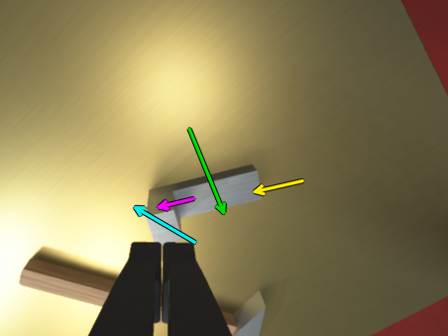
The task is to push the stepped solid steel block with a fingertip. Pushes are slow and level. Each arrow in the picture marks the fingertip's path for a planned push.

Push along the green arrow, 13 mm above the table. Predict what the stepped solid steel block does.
It slides, and turns clockwise by about 50° (seen from above).
